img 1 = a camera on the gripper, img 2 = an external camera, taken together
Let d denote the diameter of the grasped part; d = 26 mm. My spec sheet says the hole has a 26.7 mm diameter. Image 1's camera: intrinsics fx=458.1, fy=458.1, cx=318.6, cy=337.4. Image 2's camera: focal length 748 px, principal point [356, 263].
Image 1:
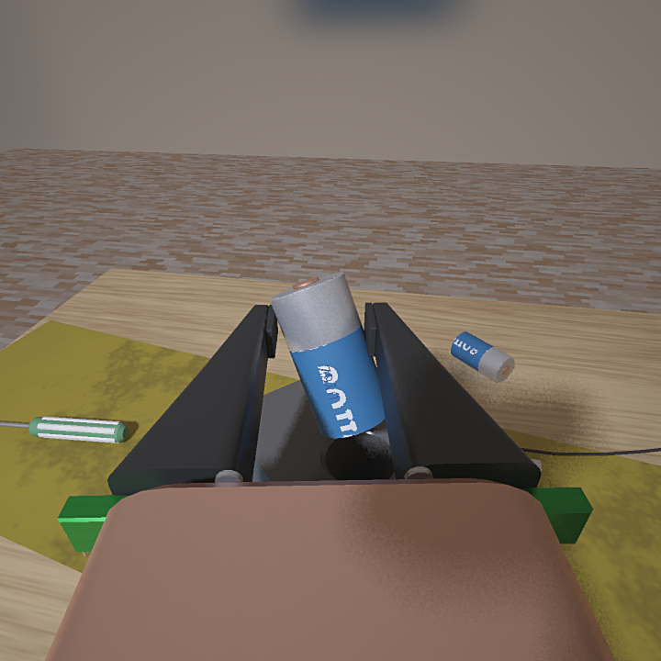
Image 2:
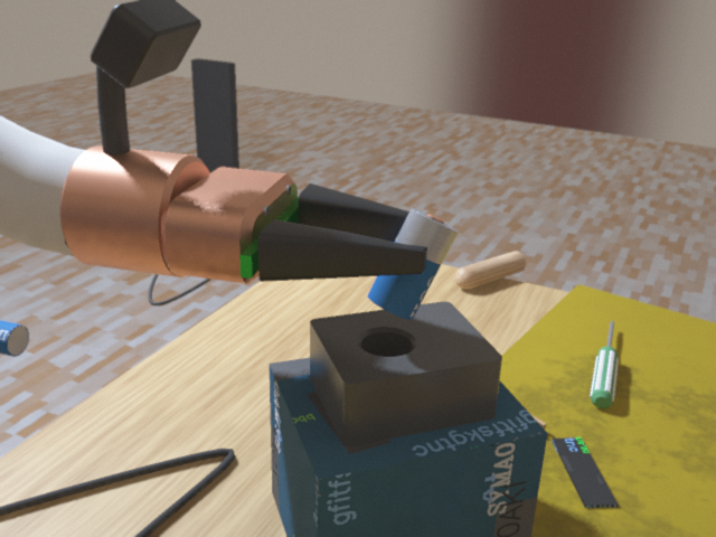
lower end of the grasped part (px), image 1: [355, 419]
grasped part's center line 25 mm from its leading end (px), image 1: [331, 354]
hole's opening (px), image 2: [386, 341]
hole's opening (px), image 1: [360, 455]
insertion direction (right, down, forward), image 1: [0.02, 0.83, 0.56]
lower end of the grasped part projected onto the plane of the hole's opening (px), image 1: [353, 454]
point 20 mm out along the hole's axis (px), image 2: [388, 306]

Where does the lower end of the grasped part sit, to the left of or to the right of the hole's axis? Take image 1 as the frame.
left

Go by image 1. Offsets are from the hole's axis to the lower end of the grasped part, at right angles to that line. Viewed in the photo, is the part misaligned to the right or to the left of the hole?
Left
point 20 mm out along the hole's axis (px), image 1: [362, 415]
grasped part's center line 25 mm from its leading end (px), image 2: [412, 264]

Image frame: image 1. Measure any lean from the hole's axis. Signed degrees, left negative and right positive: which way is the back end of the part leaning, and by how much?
-20.8°
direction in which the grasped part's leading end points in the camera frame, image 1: [0.34, 0.92, 0.20]
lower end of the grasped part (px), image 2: [389, 307]

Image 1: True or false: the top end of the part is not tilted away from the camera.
False

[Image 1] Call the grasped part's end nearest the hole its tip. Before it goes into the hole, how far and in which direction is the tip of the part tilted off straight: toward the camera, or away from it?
19.9° toward the camera
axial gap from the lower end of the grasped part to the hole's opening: 18.2 mm
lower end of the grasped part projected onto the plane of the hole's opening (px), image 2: [388, 338]

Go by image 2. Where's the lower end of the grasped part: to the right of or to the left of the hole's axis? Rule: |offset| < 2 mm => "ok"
ok

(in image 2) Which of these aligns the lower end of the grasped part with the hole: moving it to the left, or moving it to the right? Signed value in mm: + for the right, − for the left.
-0.6
